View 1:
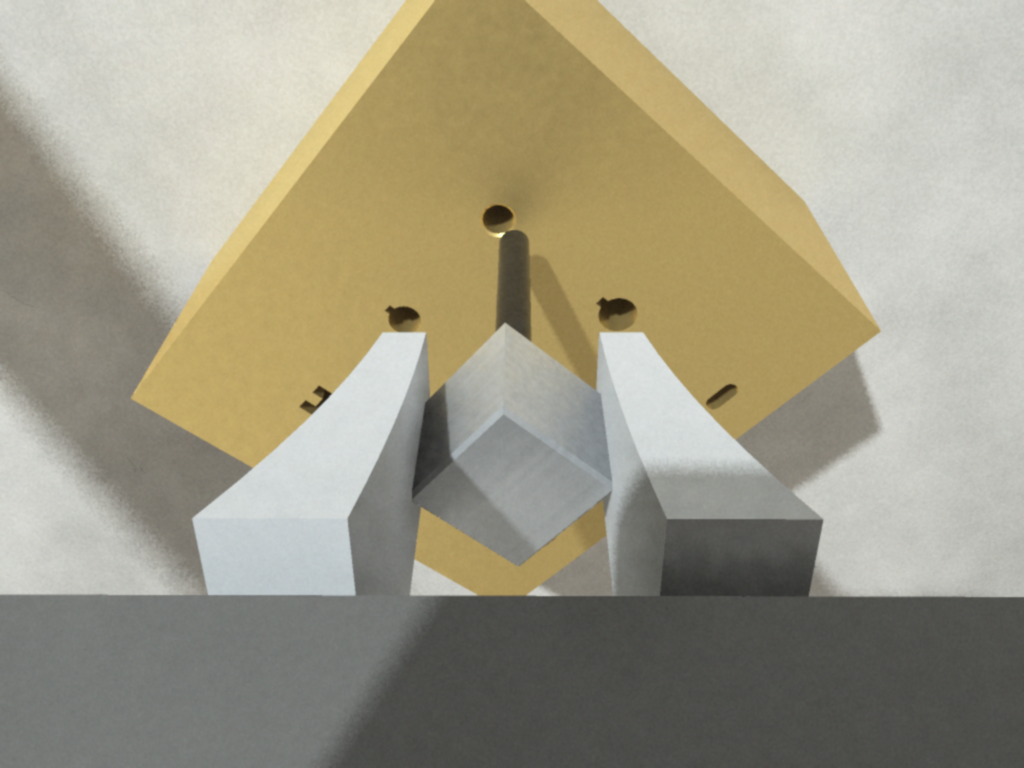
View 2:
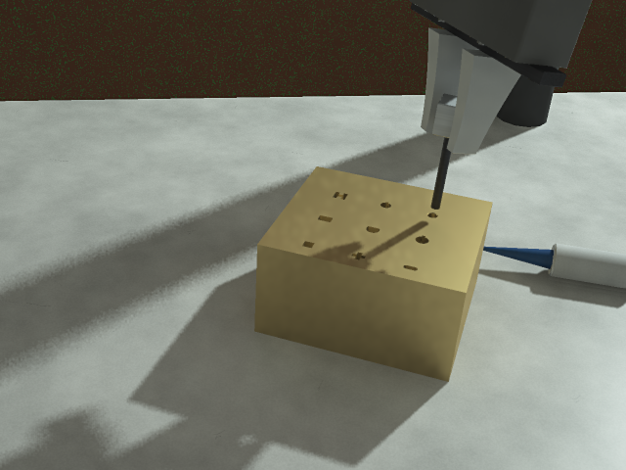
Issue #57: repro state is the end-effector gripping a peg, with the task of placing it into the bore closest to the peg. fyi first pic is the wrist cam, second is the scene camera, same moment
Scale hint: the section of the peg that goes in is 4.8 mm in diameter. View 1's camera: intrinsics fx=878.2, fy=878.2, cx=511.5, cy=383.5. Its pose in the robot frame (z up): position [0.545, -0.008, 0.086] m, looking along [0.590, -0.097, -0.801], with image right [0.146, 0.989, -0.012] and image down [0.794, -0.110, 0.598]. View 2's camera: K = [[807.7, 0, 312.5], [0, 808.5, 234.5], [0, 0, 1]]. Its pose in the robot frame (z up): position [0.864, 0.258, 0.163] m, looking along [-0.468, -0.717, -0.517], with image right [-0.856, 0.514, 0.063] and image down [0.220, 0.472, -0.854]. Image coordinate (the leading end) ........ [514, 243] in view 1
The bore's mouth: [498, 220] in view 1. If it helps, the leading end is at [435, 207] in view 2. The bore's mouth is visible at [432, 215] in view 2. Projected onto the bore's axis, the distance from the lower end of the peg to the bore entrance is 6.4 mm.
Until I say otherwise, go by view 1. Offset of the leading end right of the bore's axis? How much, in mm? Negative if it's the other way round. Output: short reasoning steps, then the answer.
Leading end at [514, 243], bore at [498, 220]
Gap along the axis ≈ 6.4 mm
Pushed straight in, it lands at [514, 225]
Its miss has a component of 16.5 px right
Scale that way ≈ 6.13 px/mm
Offset = 16.5 / 6.13 = 2.7 mm
Final answer: 2.7
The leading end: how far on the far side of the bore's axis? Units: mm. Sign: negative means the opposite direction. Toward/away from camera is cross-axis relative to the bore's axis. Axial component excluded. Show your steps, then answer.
View 1: leading end at [514, 243], bore at [498, 220]
View 2: leading end at [435, 207], bore at [432, 215]
Let g be the gap along the axis, d the offset away from view 1's camera, and s the offset to the right in view 1
s ≈ 2.7 mm
In view 1 it looks 3.5 mm out along the axis: 0.44 g + 0.9 d - 0.02 s = 3.5
In view 2 it looks 4.3 mm out along the axis: 0.88 g - 0.26 d - 0.41 s = 4.3
Solving: g = 6.4 mm, d = 0.8 mm
Final answer: 0.8
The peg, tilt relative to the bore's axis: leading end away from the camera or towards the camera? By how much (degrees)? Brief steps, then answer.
If it were straight, the peg would be seen about 28° from end-on
It's seen about 26° from end-on
Its back end leans 28 - 26 = 2° towards the camera, so its leading end points away from the camera
Final answer: away, 2°
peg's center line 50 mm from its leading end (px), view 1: [511, 441]
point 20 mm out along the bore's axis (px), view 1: [494, 282]
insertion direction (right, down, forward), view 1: [0.01, -0.60, 0.80]
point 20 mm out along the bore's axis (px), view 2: [437, 181]
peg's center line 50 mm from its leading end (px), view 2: [453, 118]
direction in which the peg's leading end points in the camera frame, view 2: [-0.10, 0.86, 0.51]
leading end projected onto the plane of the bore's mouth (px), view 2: [433, 217]
